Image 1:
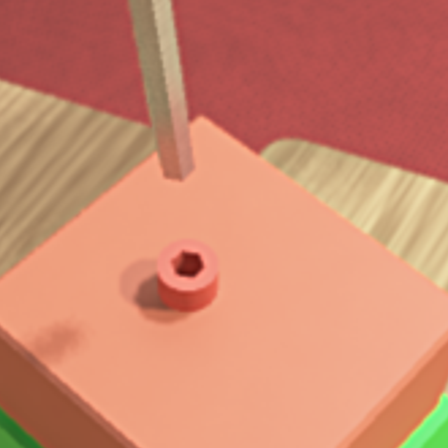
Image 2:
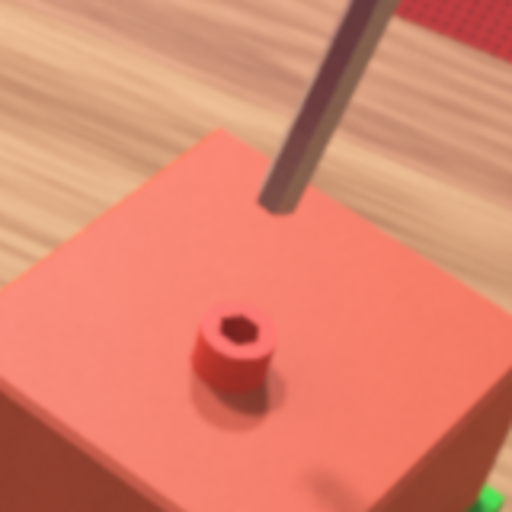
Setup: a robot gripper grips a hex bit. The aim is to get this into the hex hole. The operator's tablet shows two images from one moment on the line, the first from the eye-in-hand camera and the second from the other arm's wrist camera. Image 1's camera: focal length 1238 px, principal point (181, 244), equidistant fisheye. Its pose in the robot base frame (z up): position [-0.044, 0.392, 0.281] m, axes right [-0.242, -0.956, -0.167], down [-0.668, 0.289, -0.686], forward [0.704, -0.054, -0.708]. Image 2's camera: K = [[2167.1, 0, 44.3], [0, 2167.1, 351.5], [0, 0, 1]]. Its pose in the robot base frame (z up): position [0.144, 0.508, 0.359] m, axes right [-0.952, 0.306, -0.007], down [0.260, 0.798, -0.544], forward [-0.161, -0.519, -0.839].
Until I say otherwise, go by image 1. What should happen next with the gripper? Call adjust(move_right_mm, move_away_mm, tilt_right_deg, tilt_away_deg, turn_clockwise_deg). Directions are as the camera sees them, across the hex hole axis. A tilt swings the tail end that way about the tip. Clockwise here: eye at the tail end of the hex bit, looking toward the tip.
adjust(1.4, -0.8, 5, 5, 0)
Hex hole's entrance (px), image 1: (187, 264)
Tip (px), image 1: (177, 168)
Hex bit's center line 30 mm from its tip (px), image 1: (152, 22)
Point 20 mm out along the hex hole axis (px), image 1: (188, 180)
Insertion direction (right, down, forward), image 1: [0.00, 0.57, 0.82]
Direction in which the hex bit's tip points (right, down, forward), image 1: [0.09, 0.49, 0.86]
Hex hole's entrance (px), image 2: (239, 329)
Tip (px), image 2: (275, 202)
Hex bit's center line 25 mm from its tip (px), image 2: (355, 37)
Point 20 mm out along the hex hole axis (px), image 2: (277, 204)
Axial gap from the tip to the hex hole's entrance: 21.6 mm
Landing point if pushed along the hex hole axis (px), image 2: (234, 338)
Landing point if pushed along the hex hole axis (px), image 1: (178, 259)
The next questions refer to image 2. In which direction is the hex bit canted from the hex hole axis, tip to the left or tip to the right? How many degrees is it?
Left, 6.6°
